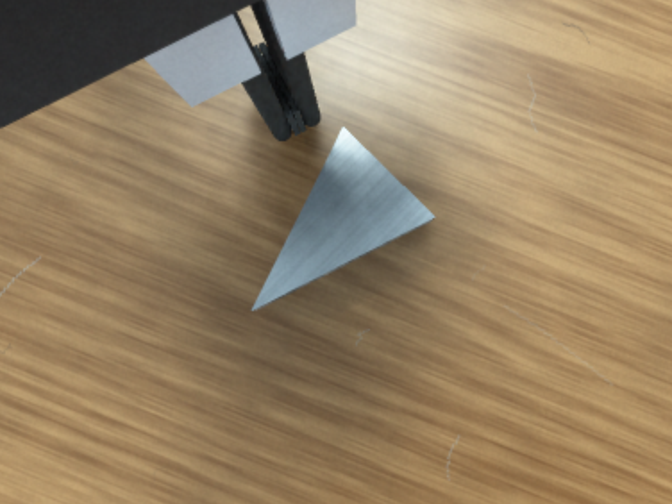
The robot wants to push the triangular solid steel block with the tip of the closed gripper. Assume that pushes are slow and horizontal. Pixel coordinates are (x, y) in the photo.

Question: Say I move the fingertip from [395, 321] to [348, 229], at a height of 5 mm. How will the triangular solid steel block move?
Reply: It slides along with almost no turn.
